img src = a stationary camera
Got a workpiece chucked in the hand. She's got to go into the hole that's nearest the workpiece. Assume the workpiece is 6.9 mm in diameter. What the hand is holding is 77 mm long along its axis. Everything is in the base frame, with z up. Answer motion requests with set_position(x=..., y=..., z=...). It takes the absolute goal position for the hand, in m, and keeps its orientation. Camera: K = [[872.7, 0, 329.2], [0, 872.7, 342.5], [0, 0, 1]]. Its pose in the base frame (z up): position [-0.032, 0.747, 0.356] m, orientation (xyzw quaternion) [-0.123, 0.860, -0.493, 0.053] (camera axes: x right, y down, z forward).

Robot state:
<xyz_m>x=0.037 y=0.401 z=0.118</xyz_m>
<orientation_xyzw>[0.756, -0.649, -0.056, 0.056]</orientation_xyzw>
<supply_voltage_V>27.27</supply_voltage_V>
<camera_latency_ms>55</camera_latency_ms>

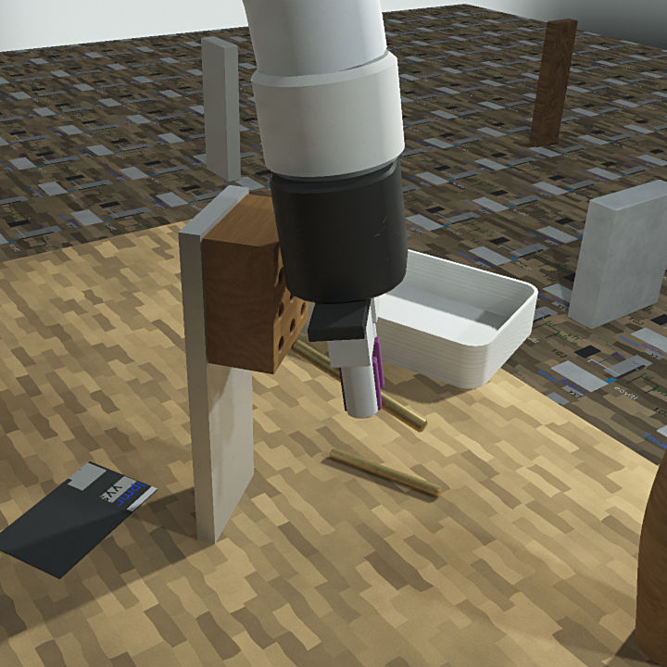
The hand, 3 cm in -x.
set_position(x=0.007, y=0.401, z=0.118)
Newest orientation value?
[0.756, -0.649, -0.056, 0.056]
